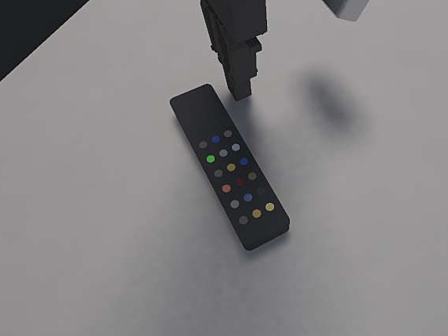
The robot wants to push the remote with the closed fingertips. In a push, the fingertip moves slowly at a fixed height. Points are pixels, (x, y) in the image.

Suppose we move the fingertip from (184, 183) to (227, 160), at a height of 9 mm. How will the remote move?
It slides along with almost no turn.
